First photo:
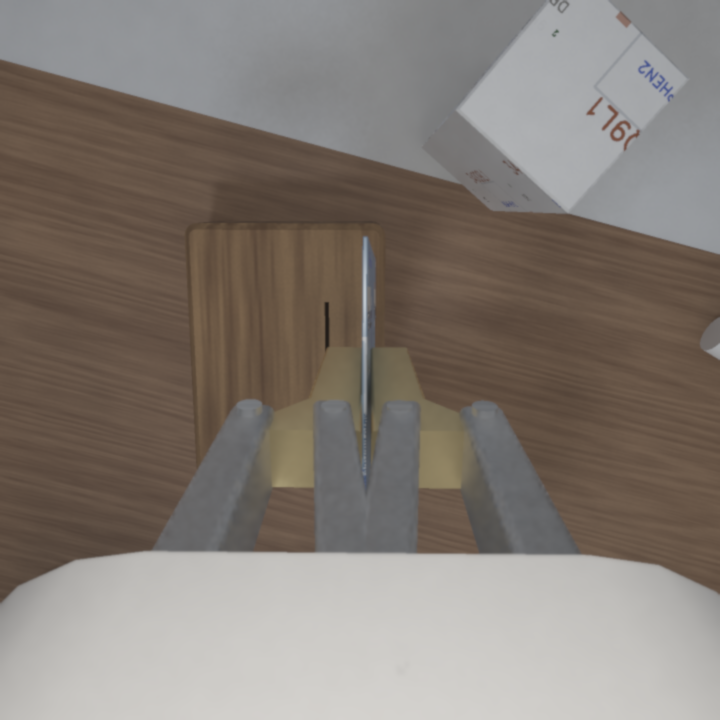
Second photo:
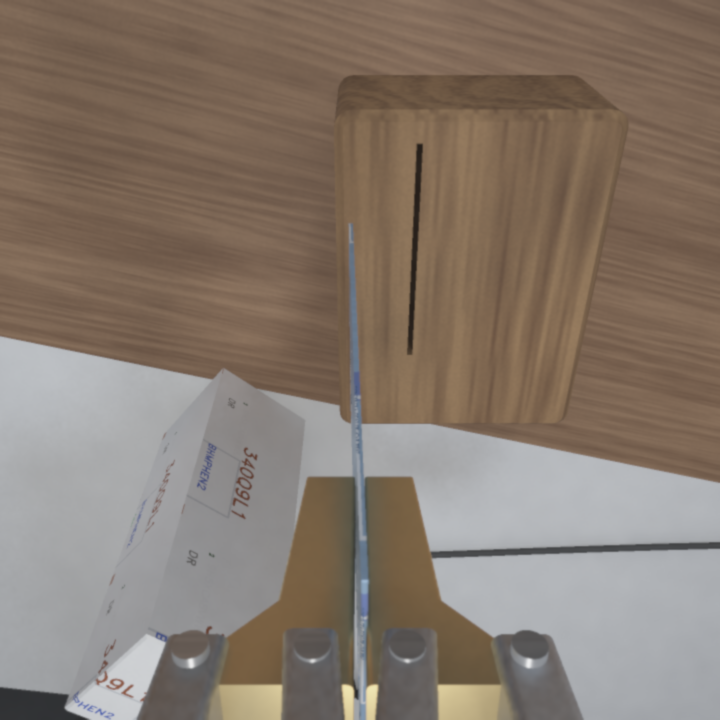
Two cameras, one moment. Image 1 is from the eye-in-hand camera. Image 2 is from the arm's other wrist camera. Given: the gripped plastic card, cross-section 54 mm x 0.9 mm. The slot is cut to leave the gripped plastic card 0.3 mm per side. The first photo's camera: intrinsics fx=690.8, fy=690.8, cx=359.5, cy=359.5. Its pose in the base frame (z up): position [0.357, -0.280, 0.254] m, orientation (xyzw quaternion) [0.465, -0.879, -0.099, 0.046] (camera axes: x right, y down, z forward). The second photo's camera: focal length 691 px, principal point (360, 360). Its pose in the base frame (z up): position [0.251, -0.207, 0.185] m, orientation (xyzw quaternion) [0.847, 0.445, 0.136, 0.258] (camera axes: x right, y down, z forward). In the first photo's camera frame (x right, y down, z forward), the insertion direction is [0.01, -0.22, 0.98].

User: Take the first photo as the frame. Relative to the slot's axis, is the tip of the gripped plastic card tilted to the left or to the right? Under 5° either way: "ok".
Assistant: ok
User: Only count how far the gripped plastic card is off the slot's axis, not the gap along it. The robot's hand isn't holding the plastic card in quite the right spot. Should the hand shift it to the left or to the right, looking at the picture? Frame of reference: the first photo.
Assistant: It should shift it to the left.
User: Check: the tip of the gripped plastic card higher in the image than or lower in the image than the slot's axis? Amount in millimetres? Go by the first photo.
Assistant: 14 mm higher
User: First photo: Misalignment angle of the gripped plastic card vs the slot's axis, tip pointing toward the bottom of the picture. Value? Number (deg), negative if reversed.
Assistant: 7
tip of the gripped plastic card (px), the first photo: (373, 346)
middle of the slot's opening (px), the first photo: (327, 385)
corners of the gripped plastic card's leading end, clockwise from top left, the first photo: (372, 264), (375, 264), (374, 427), (371, 427)
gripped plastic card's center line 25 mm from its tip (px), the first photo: (371, 353)
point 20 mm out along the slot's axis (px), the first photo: (323, 402)
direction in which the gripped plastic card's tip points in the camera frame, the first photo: [0.04, -0.09, 0.99]
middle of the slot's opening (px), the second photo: (414, 259)
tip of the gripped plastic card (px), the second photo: (351, 321)
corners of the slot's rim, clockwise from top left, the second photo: (416, 147), (423, 147), (412, 352), (407, 352)
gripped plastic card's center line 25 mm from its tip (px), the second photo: (353, 393)
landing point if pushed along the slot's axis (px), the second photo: (351, 310)
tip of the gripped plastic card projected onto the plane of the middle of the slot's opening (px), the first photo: (373, 343)
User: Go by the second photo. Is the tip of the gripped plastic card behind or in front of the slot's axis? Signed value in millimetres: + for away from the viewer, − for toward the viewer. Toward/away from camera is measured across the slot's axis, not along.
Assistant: 13
